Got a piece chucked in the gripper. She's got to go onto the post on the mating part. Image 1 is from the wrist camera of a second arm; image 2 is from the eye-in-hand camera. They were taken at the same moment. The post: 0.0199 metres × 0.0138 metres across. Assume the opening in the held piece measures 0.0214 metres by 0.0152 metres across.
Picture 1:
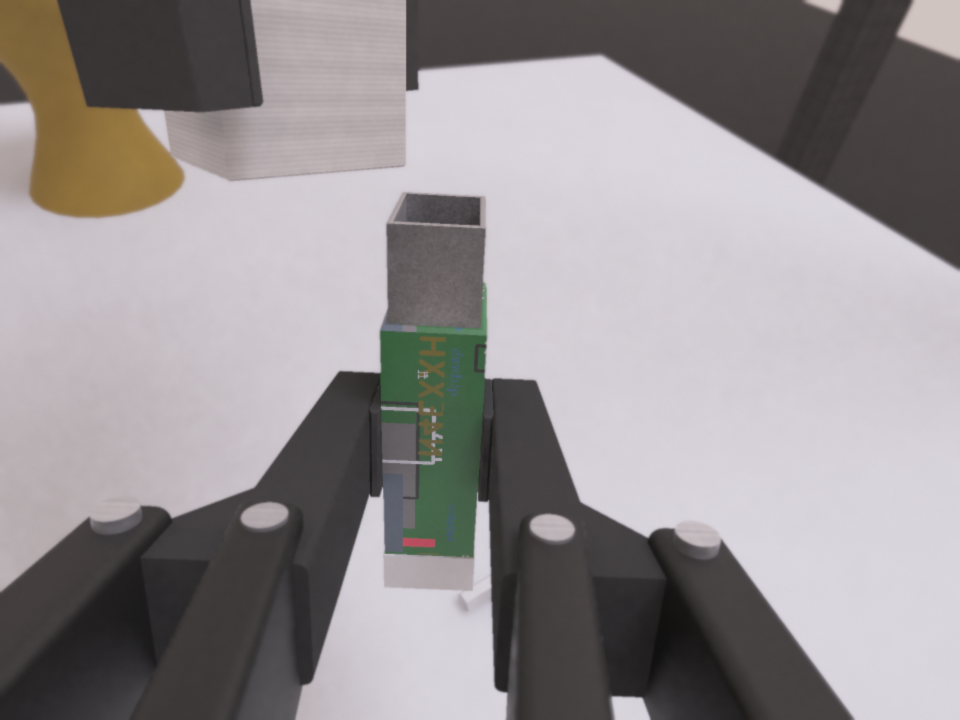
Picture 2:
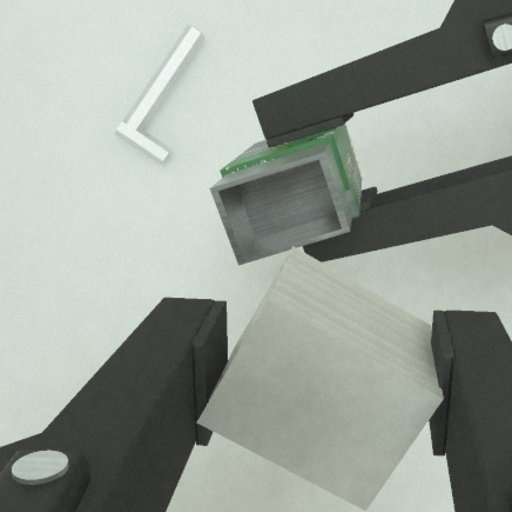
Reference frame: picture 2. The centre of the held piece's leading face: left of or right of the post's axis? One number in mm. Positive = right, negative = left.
14.1

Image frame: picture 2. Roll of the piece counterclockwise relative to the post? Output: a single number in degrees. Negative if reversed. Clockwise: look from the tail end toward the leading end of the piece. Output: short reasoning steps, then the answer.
Across its leading end, its midline runs from (264, 296) to (399, 371)
Matched to the post, that would run from (259, 355) to (407, 313)
So it's rolled about 48° clockwise
=> -48

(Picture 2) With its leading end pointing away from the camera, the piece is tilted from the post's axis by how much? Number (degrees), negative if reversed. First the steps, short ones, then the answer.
If it were straight, the piece would be seen about 21° from end-on
It's seen about 21° from end-on
Its tail end leans 21 - 21 = 0°
=> 0

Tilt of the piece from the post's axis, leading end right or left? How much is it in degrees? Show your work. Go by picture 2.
Leading end at (332, 334)
20 mm back along its center line: (323, 385)
If it were straight, that would be at (326, 385)
The difference has a component of 2.1 px left
At about 7.07 px/mm, that's 2.1 / 7.07 = 0.3 mm
Its tail end leans asin(0.3 / 20) = 1° that way, so its leading end points right
=> 1° right

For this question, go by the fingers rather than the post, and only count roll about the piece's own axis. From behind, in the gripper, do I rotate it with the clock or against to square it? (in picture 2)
against

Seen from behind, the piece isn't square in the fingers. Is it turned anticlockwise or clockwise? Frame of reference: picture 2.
clockwise

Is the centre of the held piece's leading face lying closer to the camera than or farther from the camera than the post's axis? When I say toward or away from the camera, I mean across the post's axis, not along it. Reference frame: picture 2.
Farther

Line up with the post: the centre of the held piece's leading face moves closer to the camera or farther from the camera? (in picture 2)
Closer
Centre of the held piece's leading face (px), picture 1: (290, 162)
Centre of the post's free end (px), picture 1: (440, 208)
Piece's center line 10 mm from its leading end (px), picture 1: (284, 86)
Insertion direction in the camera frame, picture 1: [-0.05, 0.89, 0.45]
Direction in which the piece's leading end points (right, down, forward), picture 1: [-0.05, 0.90, 0.44]
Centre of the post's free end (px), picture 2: (280, 210)
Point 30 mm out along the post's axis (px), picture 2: (253, 256)
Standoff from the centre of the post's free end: 6.0 mm
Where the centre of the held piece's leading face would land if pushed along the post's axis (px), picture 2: (334, 322)
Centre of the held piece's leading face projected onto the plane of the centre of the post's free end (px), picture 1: (293, 204)

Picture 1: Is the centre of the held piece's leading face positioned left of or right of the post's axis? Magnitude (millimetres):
21.5 mm left
